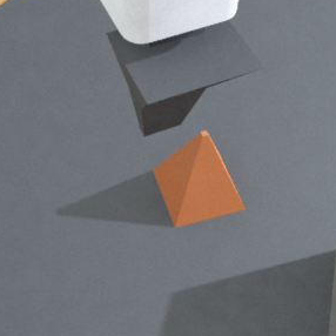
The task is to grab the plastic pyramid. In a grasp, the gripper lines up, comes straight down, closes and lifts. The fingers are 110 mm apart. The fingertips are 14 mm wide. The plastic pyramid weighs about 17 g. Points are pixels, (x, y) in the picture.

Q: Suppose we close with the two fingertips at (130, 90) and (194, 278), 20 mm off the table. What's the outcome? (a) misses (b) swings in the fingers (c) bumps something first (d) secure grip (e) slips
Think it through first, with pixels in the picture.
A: Way in: clear.
Between the pads: nothing. They close 3 mm to the side of it.
Answer: a
